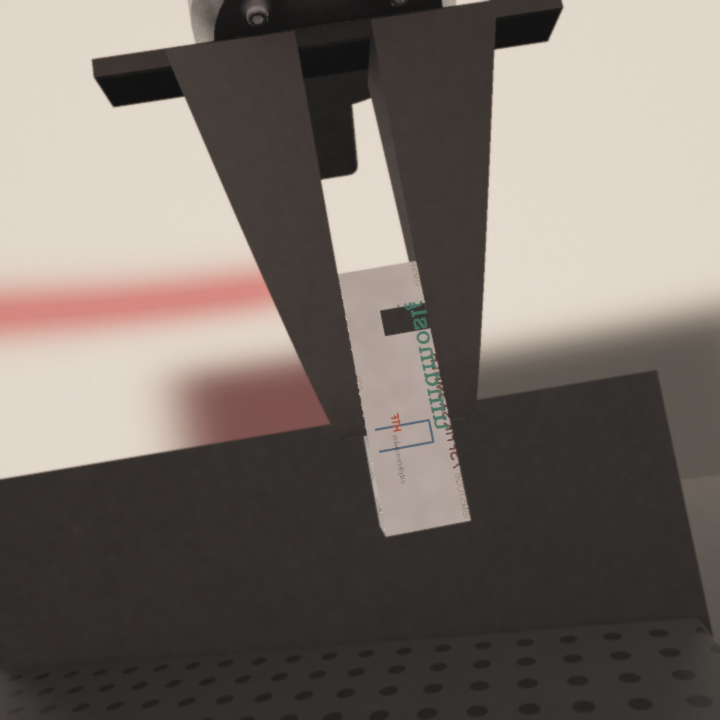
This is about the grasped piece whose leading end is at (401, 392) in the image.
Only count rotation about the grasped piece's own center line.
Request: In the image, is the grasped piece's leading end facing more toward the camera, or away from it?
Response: toward
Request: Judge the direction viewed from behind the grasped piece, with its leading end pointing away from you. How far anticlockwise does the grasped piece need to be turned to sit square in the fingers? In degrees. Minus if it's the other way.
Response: 0.0
